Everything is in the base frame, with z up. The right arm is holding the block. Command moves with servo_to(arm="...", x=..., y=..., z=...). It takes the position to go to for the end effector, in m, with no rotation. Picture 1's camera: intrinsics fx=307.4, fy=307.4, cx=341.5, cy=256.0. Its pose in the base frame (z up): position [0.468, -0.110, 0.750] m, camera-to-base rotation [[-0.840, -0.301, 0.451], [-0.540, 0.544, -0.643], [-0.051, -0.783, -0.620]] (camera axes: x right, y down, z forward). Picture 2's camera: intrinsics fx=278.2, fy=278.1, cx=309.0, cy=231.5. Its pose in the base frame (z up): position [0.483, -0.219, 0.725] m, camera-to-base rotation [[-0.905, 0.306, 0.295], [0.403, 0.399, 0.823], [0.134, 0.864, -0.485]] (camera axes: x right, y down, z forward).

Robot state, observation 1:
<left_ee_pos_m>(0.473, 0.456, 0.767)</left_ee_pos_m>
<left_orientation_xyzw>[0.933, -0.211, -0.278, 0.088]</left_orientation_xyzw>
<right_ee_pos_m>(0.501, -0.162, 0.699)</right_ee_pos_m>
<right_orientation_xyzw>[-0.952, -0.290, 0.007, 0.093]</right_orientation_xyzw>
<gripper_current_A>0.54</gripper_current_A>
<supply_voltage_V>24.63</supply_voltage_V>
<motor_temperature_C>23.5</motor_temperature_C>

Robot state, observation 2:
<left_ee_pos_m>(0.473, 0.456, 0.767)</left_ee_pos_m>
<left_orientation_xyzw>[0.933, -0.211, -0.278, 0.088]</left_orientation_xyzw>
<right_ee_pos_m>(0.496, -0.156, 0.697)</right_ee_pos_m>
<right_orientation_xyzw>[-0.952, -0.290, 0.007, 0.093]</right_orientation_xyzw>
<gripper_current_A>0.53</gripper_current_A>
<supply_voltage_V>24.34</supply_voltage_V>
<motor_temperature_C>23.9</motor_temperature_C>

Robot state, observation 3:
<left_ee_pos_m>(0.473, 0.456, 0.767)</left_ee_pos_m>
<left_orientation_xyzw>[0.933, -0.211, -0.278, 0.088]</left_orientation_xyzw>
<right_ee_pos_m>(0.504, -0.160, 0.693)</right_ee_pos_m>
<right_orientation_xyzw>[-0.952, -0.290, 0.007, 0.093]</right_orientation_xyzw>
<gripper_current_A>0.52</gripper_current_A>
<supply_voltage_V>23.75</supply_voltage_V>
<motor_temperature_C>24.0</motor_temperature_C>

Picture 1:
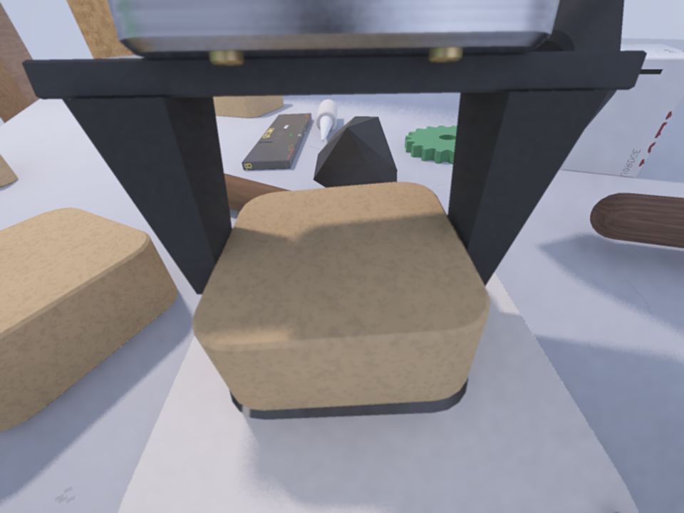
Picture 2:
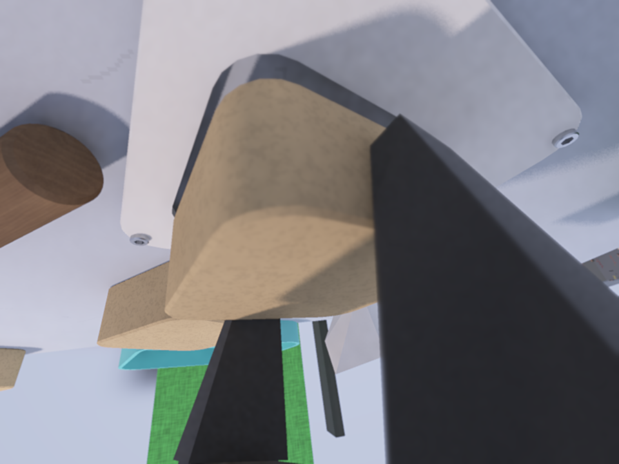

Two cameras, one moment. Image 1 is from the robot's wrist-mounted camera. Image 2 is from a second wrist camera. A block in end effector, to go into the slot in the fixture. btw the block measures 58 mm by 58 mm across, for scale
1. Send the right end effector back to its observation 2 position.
servo_to(arm="right", x=0.496, y=-0.156, z=0.697)
